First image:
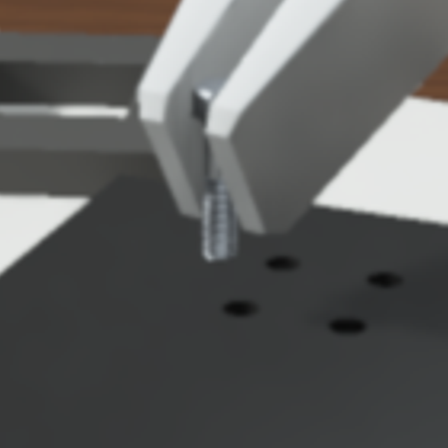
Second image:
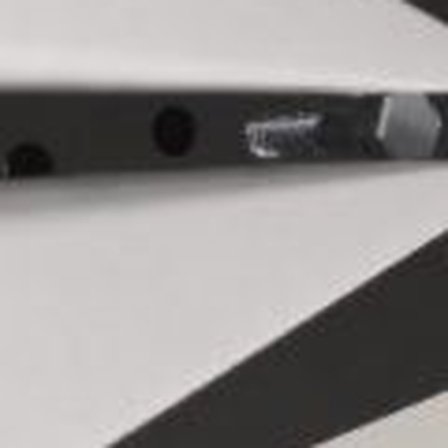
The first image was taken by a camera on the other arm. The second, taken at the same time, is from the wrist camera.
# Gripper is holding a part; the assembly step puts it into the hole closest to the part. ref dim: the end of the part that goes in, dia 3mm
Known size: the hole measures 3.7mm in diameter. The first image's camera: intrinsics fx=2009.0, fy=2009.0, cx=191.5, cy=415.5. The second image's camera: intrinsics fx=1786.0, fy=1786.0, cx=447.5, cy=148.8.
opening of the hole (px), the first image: (241, 308)
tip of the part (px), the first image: (219, 254)
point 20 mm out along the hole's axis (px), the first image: (241, 111)
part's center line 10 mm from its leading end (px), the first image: (220, 155)
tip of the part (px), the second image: (261, 136)
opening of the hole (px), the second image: (174, 130)
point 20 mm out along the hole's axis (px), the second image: (339, 126)
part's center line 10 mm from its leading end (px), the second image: (347, 130)
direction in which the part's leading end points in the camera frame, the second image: [-0.65, 0.03, 0.76]
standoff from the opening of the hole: 6.7 mm
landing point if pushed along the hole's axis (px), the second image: (210, 137)
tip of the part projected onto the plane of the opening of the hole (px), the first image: (219, 318)
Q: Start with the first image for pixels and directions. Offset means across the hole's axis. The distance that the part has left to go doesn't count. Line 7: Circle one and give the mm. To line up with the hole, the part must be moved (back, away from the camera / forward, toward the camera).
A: Back, away from the camera, 2.2 mm
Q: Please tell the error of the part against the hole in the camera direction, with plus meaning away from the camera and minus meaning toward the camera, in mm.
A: -2.2 mm
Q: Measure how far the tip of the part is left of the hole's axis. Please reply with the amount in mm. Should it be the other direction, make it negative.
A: 2.1
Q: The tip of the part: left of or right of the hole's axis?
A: left
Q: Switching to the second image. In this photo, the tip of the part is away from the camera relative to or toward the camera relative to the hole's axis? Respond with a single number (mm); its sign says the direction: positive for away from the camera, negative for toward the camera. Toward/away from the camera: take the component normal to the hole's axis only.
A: 3.0
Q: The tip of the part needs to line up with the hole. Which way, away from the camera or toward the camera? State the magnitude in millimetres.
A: 3.0 mm toward
